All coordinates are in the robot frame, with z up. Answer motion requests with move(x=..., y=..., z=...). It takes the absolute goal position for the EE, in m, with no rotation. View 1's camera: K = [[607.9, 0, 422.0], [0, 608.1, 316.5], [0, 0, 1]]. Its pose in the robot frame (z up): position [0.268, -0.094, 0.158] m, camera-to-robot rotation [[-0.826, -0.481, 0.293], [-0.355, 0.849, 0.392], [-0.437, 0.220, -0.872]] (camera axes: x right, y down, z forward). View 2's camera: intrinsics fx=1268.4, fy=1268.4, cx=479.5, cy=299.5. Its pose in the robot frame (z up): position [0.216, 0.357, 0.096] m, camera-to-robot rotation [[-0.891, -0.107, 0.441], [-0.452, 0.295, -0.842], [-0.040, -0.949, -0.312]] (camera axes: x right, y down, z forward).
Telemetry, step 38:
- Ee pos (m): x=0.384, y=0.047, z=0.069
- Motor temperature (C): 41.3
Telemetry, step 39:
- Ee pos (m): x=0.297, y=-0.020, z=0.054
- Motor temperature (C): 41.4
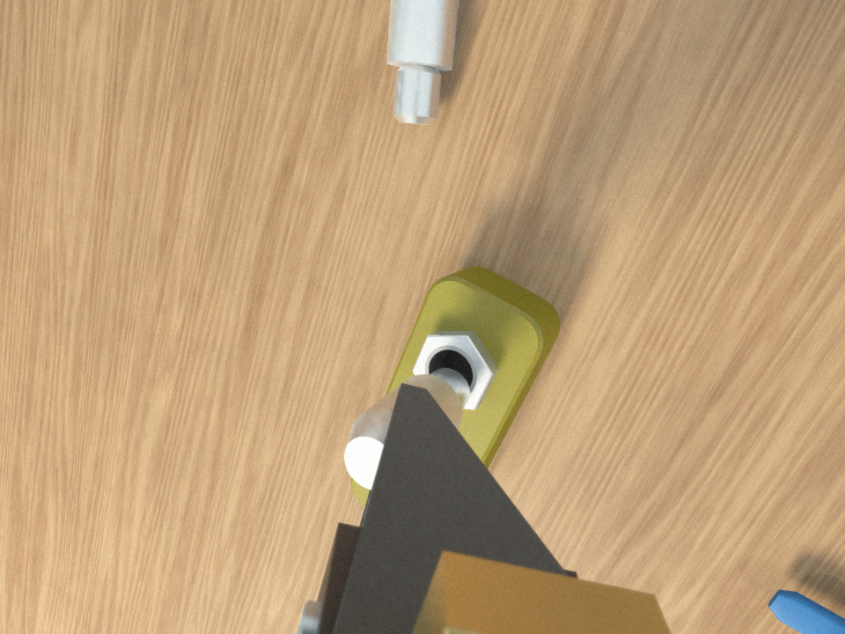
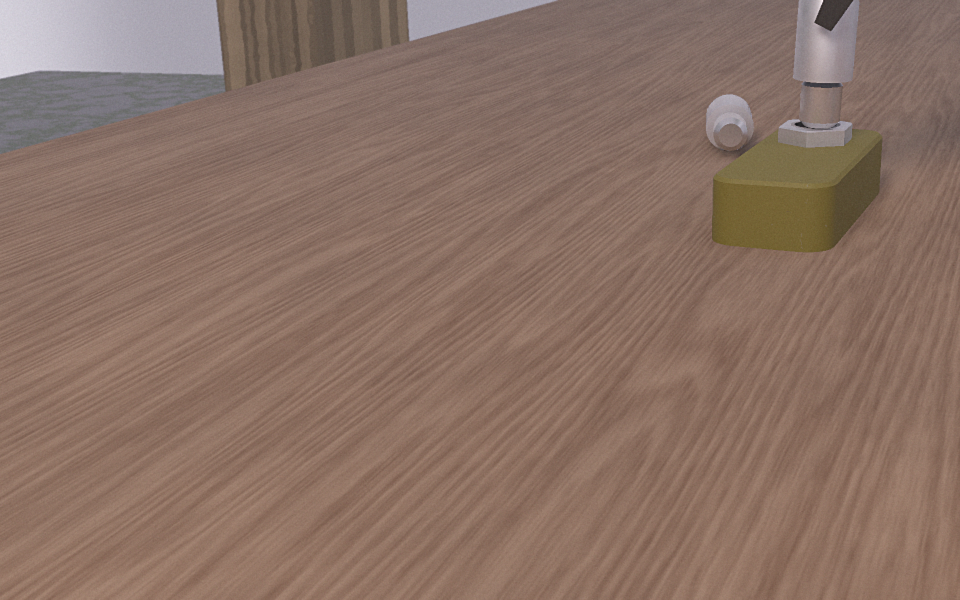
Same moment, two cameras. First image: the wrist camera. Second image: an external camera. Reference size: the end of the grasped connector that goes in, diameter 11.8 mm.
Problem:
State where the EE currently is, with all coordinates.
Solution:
x=0.297, y=-0.020, z=0.054
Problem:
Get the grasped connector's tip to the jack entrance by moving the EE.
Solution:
move(x=0.299, y=-0.024, z=0.054)
